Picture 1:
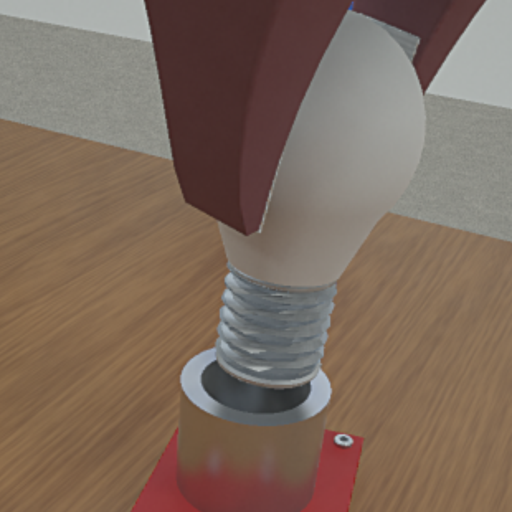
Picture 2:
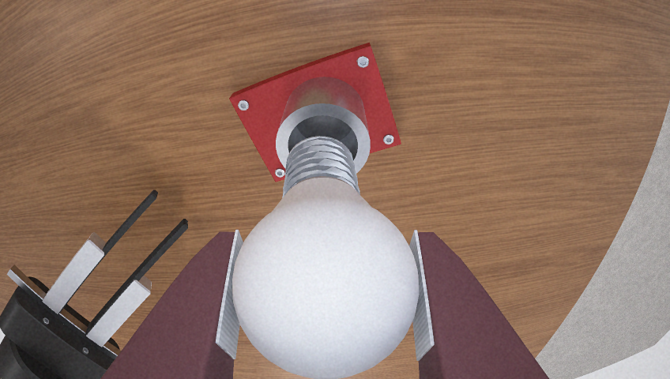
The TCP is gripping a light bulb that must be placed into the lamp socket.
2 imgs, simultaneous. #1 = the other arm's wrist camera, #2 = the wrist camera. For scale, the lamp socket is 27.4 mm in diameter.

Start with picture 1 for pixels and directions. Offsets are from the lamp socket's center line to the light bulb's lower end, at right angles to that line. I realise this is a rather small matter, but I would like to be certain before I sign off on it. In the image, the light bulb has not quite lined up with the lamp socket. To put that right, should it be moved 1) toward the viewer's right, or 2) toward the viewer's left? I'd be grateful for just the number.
2

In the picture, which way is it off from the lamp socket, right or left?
right

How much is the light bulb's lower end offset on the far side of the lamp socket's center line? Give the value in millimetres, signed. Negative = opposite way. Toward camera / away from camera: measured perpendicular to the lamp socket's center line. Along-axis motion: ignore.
-2.3

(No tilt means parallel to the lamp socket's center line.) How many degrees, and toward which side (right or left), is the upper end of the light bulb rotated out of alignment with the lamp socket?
3° to the right

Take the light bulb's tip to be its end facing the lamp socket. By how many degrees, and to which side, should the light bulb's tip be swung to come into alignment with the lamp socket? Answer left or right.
3 degrees, right

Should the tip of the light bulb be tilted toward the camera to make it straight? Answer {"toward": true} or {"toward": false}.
{"toward": false}

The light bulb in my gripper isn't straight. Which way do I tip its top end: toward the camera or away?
Toward the camera.
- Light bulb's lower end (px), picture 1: (267, 362)
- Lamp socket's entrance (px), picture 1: (256, 381)
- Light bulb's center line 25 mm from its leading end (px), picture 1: (283, 266)
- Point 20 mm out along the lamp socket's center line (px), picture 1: (263, 310)
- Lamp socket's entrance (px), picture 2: (322, 147)
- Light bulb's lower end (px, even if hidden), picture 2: (319, 163)
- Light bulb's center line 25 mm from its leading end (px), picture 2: (321, 208)
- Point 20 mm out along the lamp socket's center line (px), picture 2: (321, 176)
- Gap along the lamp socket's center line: 7.2 mm
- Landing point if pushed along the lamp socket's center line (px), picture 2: (320, 153)
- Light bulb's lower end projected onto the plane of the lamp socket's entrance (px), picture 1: (264, 388)
